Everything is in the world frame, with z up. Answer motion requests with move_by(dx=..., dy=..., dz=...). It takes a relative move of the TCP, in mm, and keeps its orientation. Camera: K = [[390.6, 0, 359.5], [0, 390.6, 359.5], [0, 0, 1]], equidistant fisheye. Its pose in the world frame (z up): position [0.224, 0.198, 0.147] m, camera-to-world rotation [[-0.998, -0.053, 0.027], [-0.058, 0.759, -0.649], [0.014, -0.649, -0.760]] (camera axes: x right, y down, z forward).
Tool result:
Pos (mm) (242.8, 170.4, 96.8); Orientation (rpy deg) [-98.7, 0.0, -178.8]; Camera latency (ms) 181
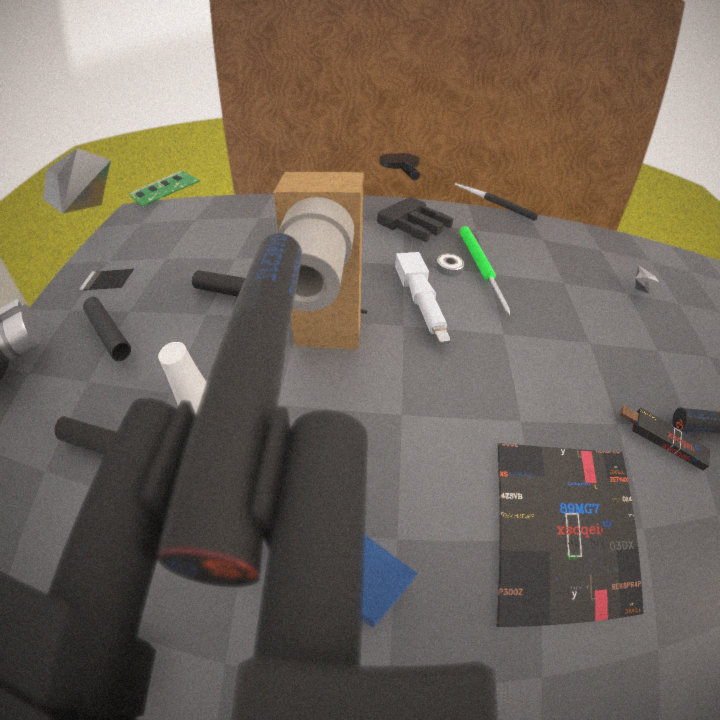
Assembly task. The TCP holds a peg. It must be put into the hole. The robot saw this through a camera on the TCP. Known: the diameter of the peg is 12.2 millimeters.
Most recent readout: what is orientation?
[-98.7, 0.0, -178.8]
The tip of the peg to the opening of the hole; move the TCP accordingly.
move_by(dx=-4.0, dy=-6.8, dz=-15.8)
